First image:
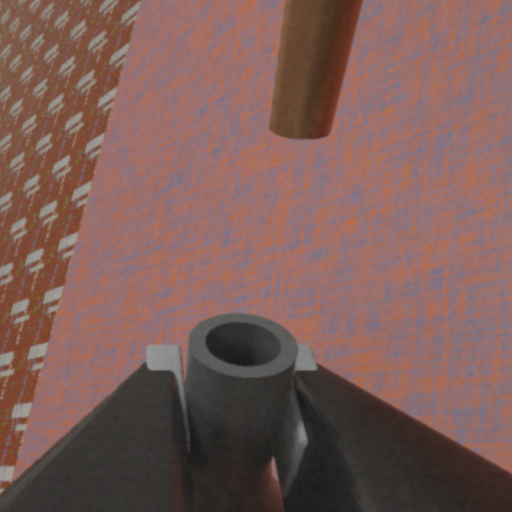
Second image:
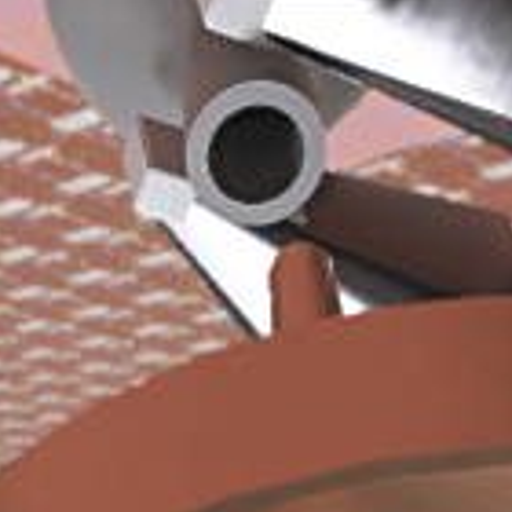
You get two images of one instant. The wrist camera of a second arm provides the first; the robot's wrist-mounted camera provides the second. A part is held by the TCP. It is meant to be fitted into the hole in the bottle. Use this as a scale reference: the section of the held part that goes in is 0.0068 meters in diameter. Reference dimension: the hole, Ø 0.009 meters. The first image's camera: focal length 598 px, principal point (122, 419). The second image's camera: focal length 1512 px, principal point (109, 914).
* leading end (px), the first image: (299, 129)
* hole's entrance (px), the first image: (242, 343)
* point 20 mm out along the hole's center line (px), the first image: (270, 174)
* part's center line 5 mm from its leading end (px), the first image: (311, 66)
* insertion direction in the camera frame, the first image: [0.00, 0.73, 0.68]
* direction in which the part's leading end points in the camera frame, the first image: [0.00, 0.73, 0.68]
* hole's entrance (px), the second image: (255, 155)
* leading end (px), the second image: (300, 275)
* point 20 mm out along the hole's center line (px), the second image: (271, 260)
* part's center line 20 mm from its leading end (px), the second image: (322, 409)
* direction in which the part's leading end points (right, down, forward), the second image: [0.00, -0.76, 0.65]
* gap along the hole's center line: 2.45 cm
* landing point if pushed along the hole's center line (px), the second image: (277, 144)
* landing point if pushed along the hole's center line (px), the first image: (258, 350)
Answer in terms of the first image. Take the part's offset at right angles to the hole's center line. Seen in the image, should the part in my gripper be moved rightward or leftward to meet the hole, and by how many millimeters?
Leftward, 1.9 mm
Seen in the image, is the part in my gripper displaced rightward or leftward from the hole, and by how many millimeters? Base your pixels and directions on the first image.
Rightward, 1.9 mm
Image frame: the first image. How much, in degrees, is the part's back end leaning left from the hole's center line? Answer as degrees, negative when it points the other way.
0
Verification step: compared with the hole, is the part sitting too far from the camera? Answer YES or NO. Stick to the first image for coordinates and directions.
NO
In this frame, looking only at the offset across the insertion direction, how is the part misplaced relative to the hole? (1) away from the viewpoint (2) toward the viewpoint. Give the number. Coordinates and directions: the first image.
2
